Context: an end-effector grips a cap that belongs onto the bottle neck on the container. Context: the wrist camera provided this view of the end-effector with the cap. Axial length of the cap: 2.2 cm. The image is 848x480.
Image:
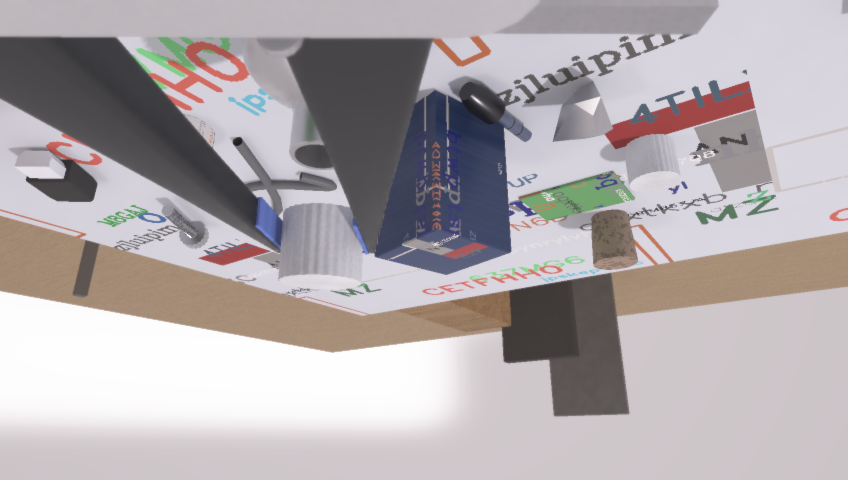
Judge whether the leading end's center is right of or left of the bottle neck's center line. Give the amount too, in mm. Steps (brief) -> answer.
Leading end at [324, 215], bottle neck at [318, 156]
Gap along the axis ≈ 22.9 mm
Pushed straight on, it lands at [328, 154]
Its miss has a component of 9.6 px right
Scale that way ≈ 2.97 px/mm
Offset = 9.6 / 2.97 = 3.2 mm
Final answer: 3.2 mm right
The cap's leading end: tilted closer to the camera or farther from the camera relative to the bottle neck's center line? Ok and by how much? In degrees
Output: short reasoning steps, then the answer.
If it were straight, the cap would be seen about 67° from end-on
It's seen about 73° from end-on
Its back end leans 73 - 67 = 6° farther from the camera, so its leading end points closer to the camera
Final answer: 6° closer
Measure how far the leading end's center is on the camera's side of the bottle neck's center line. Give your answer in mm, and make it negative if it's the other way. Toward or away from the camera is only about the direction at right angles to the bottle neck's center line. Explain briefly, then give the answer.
Leading end at [324, 215], bottle neck at [318, 156]
Gap along the axis ≈ 22.9 mm
Pushed straight on, it lands at [328, 154]
Its miss has a component of 3.7 px closer to the camera
Scale that way ≈ 1.44 px/mm
Offset = 3.7 / 1.44 = 2.6 mm
Final answer: +2.6
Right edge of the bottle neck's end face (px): [346, 159]
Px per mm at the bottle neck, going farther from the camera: 1.4
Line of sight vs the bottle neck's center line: 61°
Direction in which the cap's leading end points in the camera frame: [0.01, -0.97, 0.26]
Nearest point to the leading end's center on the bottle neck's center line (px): [313, 217]
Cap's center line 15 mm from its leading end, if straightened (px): [320, 259]
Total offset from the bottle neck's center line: 4.1 mm
